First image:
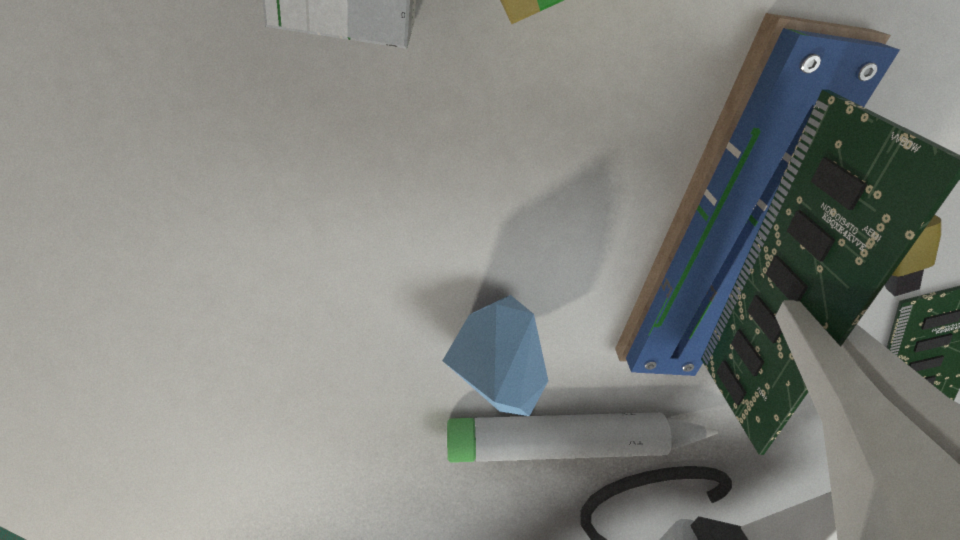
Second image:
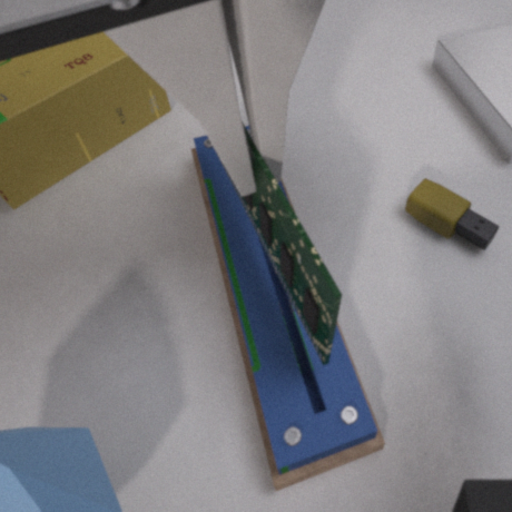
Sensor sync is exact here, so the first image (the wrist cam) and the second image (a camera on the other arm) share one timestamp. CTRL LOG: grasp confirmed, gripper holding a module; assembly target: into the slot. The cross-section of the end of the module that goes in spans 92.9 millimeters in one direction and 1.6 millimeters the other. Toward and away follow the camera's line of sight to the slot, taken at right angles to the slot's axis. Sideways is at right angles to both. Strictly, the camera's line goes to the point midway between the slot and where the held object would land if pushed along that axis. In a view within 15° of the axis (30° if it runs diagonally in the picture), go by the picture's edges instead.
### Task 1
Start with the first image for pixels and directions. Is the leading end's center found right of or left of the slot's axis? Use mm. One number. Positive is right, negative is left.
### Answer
4.6
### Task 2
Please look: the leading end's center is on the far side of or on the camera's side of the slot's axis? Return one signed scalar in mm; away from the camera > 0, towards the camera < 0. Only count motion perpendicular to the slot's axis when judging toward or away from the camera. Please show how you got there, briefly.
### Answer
The first image: leading end at (750, 252), slot at (732, 256)
The second image: leading end at (257, 229), slot at (271, 260)
Let g be the gap along the axis, d the offset away from the first image's camera, and s the offset to the right in the first image
s ≈ 4.6 mm
In the first image it looks 1.6 mm out along the axis: 0.73 g + 0.69 d - 0.01 s = 1.6
In the second image it looks 9.9 mm out along the axis: 0.53 g - 0.41 d + 0.74 s = 9.9
Solving: g = 7.8 mm, d = -5.8 mm
Answer: -5.8
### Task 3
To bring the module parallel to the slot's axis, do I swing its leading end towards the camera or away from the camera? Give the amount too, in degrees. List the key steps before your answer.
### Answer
Leading end at (750, 252)
10 mm back along its center line: (770, 274)
If it were straight, that would be at (768, 274)
The difference has a component of 1.5 px away from the camera
At about 2.51 px/mm, that's 1.5 / 2.51 = 0.6 mm
Its back end leans asin(0.6 / 10) = 3° that way, so its leading end points towards the camera
Answer: Away, 3°
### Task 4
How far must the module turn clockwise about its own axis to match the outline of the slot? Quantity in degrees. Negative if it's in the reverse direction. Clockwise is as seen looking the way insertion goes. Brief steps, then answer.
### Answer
Across its leading end, its midline runs from (704, 354) to (819, 99)
Matched to the slot, that would run from (688, 354) to (842, 100)
So it's rolled about 8° counterclockwise
Answer: 8
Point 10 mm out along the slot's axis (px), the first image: (748, 277)
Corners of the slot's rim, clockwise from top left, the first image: (810, 108), (821, 110), (679, 357), (671, 356)
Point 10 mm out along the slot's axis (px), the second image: (268, 242)
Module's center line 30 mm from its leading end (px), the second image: (254, 163)
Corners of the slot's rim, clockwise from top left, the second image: (233, 159), (242, 156), (325, 406), (313, 410)
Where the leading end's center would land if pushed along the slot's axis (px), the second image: (259, 243)
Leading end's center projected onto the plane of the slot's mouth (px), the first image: (737, 237)
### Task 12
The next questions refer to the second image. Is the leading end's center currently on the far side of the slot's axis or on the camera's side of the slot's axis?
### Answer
Far side
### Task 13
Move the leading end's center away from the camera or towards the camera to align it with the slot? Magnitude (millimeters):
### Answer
Towards, 6.9 mm
